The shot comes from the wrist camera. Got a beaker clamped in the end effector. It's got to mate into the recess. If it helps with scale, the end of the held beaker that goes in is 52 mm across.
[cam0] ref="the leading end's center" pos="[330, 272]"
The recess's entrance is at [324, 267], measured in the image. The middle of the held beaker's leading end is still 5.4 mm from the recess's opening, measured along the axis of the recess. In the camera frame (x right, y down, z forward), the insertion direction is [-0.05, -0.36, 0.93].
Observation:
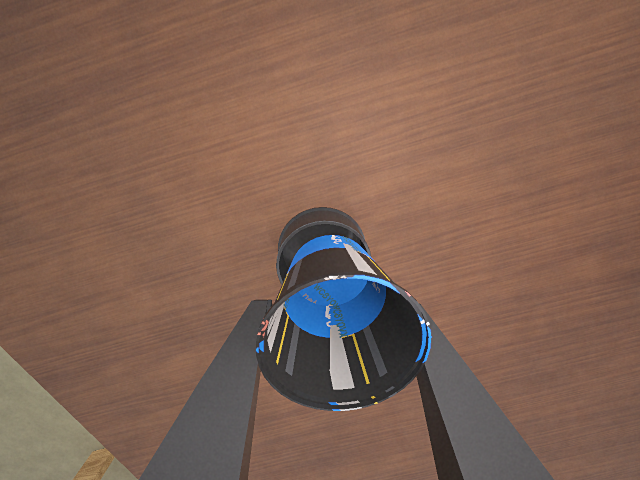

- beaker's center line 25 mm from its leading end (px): [334, 294]
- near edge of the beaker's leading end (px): [324, 235]
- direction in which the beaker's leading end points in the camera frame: [-0.04, -0.36, 0.93]
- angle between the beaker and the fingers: 26 degrees
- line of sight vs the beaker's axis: 29 degrees
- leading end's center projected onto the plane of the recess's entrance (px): [329, 268]
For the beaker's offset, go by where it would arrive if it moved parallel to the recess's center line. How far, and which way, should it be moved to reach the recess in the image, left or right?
3.4 mm left
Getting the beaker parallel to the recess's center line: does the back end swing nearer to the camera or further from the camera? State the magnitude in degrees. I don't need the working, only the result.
0 degrees
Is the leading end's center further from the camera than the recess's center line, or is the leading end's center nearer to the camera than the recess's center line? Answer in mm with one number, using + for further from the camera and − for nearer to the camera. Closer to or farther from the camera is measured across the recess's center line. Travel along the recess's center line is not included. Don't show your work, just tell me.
2.0
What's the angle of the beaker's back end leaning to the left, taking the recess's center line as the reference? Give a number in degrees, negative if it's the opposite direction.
0
